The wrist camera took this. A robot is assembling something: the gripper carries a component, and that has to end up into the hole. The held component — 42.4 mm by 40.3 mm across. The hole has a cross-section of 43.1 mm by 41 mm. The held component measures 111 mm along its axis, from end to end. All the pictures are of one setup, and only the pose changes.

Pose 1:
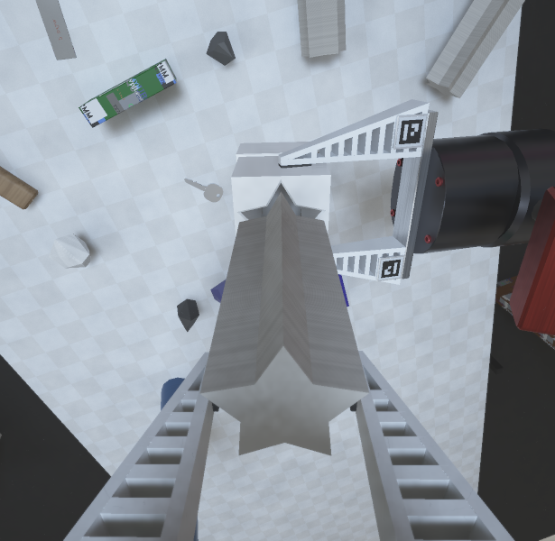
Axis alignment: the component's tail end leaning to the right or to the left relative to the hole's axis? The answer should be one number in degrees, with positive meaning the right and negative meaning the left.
0
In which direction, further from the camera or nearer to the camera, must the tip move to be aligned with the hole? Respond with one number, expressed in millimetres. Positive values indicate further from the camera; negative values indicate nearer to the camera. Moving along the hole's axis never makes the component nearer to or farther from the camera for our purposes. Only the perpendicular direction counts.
0.0
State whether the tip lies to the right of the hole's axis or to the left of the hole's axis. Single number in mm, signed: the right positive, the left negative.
0.0
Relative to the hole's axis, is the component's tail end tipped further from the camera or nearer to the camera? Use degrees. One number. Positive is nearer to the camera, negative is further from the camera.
0
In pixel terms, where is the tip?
[281, 233]
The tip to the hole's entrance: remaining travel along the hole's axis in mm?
12.1 mm

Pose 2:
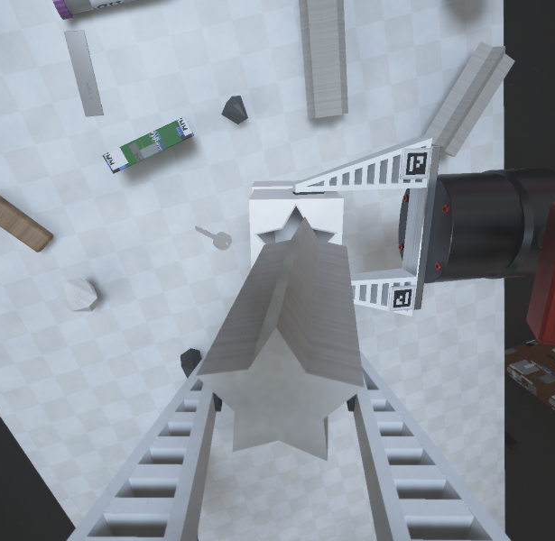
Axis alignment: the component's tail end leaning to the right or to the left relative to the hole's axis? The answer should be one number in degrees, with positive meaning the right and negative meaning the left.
-7
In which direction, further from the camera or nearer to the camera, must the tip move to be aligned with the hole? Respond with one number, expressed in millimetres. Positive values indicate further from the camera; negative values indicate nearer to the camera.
-3.0
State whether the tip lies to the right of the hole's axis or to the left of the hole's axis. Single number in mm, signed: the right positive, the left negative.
+3.5
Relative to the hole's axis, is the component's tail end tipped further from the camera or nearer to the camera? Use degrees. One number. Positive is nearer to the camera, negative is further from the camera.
-1
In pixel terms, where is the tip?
[304, 258]
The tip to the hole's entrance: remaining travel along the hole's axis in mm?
13.4 mm

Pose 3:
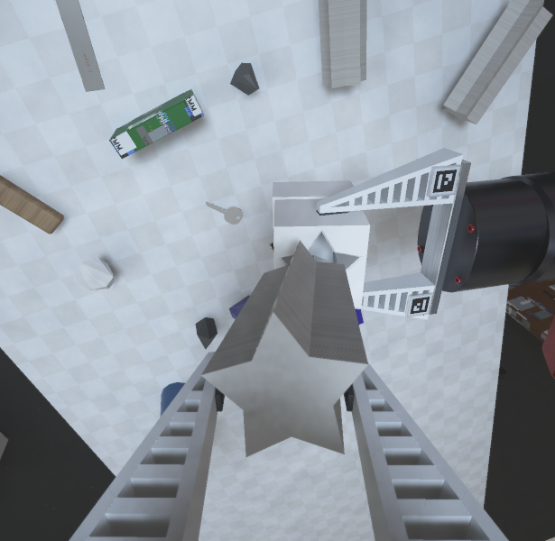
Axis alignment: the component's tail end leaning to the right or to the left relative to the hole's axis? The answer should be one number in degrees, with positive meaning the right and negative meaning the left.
-4
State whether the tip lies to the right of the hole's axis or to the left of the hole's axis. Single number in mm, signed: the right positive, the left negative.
-9.0
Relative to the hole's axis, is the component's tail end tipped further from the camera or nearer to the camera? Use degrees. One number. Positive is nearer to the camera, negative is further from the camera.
+17
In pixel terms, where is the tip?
[305, 281]
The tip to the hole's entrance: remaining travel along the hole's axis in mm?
12.4 mm

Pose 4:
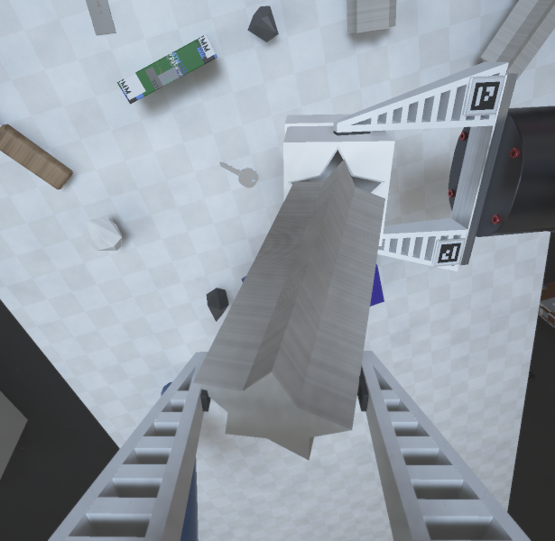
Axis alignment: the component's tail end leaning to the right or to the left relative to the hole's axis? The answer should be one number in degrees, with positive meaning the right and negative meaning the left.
-15
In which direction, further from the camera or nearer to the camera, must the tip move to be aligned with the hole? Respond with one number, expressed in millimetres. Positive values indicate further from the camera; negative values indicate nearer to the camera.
0.0
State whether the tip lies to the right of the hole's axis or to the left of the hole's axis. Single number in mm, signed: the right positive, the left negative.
0.0
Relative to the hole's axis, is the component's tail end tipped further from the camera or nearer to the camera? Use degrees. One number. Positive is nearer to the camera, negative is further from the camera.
-9
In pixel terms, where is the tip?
[336, 202]
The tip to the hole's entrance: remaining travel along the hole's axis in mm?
7.8 mm

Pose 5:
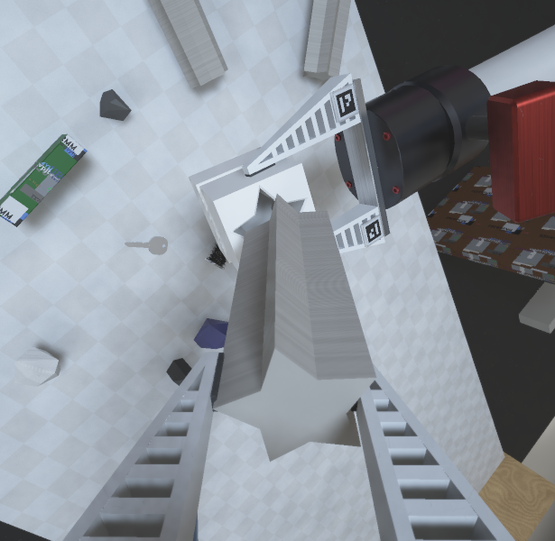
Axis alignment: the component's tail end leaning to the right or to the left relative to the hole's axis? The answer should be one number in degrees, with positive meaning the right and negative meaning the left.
-20
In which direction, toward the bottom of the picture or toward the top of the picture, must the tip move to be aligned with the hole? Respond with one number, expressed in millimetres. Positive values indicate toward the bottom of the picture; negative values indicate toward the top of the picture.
+0.4
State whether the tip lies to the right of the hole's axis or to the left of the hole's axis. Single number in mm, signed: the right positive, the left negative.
+2.8
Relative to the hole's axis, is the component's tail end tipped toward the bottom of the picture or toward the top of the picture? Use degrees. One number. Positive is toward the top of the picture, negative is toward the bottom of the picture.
-7
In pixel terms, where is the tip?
[289, 233]
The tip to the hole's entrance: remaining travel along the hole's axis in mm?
14.6 mm

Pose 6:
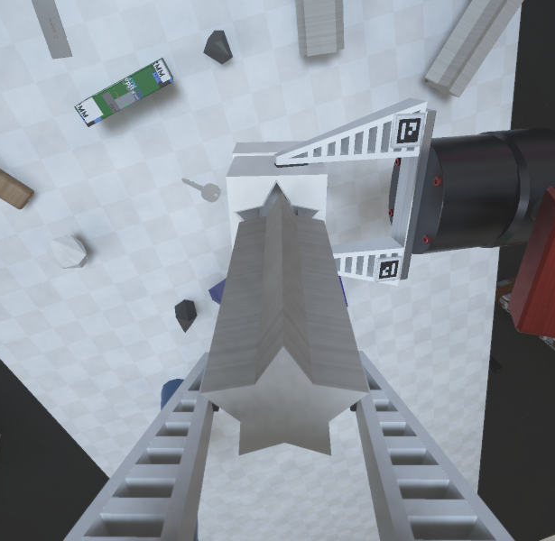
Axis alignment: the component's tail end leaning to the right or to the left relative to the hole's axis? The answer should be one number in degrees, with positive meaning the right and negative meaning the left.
0
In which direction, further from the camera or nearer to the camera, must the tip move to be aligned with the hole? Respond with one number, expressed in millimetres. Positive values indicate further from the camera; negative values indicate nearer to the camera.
-1.0
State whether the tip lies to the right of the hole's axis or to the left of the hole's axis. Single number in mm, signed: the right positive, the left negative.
+2.2
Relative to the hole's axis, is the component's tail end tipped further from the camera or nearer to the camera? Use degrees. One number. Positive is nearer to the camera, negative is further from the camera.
0
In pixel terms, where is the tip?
[281, 233]
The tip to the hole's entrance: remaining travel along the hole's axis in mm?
9.3 mm

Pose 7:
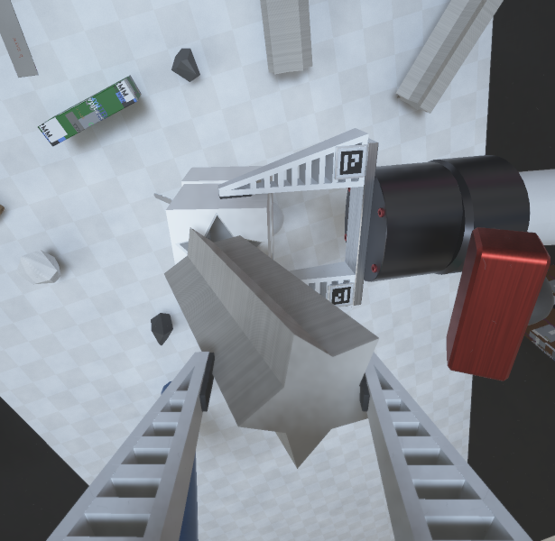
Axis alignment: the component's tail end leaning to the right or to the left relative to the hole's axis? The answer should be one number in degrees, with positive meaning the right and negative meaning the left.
+20
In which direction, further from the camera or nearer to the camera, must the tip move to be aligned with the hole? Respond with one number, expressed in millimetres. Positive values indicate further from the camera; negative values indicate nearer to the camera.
-2.1
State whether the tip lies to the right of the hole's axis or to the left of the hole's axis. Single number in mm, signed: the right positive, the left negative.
-4.7
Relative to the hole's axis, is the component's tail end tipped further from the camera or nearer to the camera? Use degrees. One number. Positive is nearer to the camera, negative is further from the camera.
+17
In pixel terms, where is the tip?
[208, 265]
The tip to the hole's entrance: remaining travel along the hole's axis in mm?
9.5 mm
